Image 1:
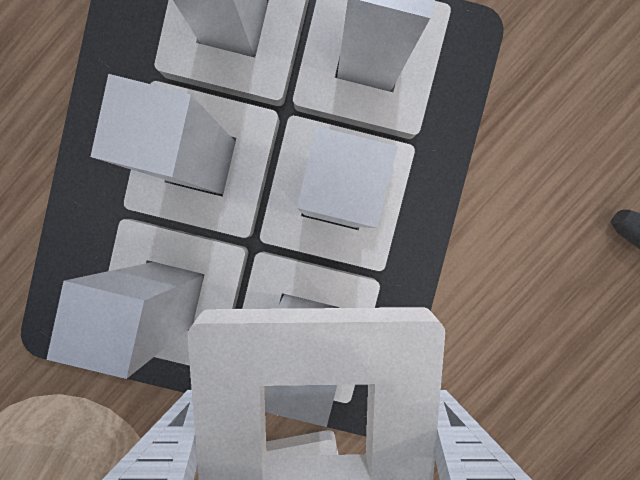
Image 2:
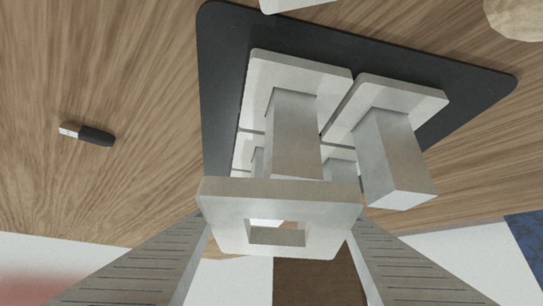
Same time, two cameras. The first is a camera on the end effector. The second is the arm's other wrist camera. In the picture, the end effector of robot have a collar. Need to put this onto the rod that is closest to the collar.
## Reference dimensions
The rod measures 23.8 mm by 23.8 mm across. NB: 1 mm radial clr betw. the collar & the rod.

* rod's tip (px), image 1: (296, 379)
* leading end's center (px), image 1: (316, 411)
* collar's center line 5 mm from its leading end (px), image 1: (317, 425)
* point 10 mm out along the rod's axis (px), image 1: (294, 394)
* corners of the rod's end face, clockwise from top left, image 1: (266, 330), (346, 349), (326, 427), (247, 408)
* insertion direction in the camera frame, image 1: [0.00, -0.05, 1.00]
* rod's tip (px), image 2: (290, 187)
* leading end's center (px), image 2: (278, 215)
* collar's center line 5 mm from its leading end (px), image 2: (277, 226)
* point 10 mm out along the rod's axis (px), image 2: (290, 208)
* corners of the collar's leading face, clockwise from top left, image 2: (200, 174), (360, 182), (330, 243), (225, 237)
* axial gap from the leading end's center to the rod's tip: 14.4 mm
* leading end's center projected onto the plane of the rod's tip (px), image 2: (278, 185)
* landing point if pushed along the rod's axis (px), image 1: (316, 386)
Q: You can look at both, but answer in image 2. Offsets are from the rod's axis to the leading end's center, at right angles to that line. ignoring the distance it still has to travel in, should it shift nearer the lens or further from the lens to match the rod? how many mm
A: further from the lens, 2.5 mm
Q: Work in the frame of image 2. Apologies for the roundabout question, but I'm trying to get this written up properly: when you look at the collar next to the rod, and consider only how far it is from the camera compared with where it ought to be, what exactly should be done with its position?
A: Move it farther from the camera
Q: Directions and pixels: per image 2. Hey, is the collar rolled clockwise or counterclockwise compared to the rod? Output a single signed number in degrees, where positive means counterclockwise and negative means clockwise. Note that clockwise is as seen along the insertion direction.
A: +14
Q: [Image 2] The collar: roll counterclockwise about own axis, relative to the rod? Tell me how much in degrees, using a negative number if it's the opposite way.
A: +14
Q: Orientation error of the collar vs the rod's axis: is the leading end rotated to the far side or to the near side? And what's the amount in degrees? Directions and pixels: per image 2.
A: 10° to the far side
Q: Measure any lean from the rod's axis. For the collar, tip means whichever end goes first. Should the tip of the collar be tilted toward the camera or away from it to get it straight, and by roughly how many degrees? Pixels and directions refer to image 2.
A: Toward the camera, 10°
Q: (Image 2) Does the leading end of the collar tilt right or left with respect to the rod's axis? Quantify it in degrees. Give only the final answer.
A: 1° right
